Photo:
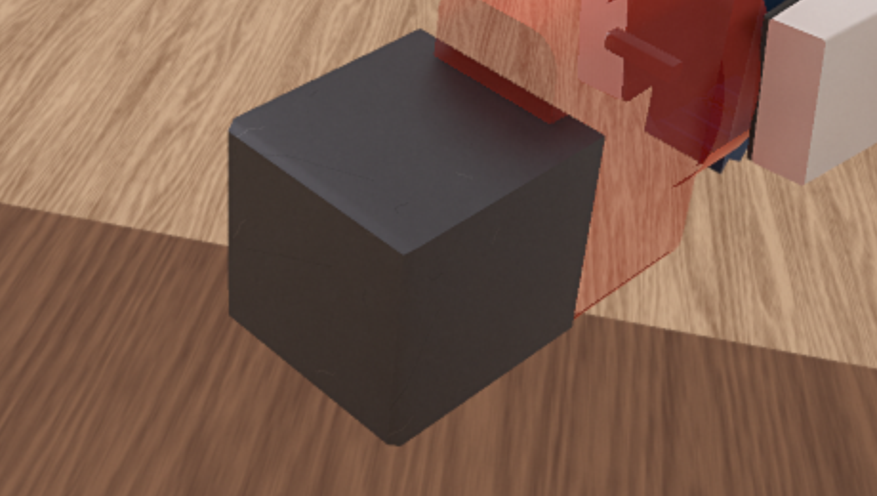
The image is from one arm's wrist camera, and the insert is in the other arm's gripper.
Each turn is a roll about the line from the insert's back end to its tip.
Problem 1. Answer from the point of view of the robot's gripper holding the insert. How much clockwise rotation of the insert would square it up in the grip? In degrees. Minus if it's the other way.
4
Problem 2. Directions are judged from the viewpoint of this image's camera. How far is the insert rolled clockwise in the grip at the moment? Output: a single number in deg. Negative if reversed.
4
